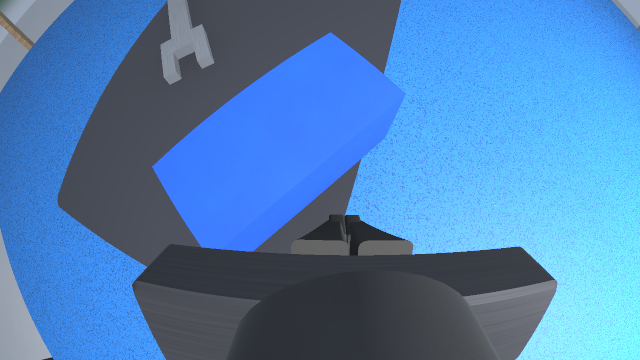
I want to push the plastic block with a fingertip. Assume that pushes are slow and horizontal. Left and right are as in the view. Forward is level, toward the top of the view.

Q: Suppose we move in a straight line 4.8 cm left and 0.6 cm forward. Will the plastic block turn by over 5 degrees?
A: Yes.
